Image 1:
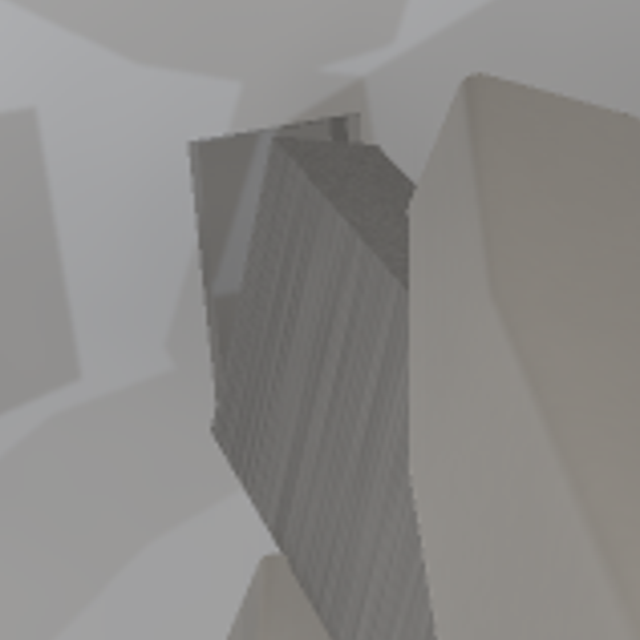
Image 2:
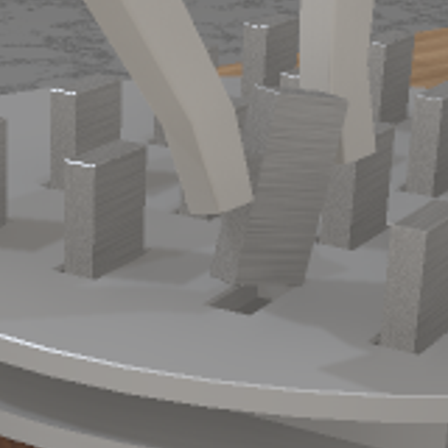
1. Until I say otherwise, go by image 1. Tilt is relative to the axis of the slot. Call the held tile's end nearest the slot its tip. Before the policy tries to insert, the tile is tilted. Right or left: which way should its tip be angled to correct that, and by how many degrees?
Right, 8 degrees

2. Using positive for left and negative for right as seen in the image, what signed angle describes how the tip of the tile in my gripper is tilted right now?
8°

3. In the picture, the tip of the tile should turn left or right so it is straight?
right

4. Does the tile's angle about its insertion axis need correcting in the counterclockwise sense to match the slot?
Yes.

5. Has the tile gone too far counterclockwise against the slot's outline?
No

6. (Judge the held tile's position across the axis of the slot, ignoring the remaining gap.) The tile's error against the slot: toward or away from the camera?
Toward

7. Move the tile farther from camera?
Yes

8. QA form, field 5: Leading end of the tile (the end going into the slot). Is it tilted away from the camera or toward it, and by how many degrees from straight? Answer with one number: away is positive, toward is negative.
8°
